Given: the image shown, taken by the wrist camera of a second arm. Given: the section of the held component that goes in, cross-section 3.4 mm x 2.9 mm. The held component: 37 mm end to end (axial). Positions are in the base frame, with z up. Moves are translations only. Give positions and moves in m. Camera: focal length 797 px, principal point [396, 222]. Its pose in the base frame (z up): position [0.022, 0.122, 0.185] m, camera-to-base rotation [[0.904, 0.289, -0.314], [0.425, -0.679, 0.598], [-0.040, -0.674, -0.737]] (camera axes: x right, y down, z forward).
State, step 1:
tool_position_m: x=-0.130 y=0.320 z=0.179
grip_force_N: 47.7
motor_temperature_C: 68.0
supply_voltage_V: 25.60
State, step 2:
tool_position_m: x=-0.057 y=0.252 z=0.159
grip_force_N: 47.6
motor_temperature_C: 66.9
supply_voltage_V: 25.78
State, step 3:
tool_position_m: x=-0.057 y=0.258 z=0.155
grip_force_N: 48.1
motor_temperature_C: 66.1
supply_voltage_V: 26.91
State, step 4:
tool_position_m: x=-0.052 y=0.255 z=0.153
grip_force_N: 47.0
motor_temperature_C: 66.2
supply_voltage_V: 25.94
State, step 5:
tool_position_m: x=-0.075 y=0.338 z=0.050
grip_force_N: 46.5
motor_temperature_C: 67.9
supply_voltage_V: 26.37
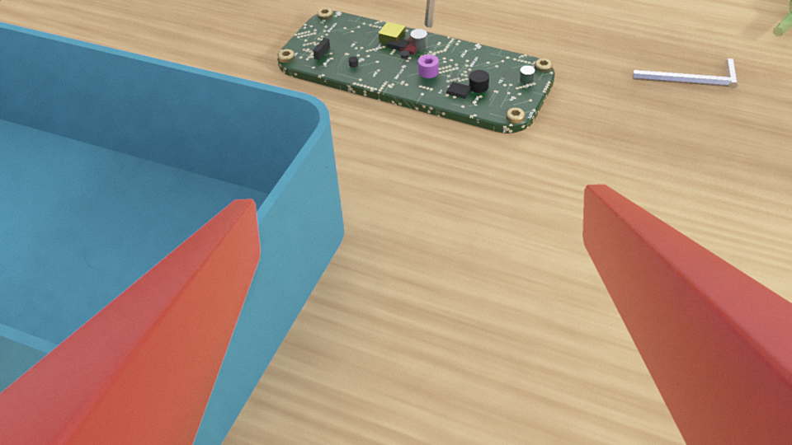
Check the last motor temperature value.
67.9 C
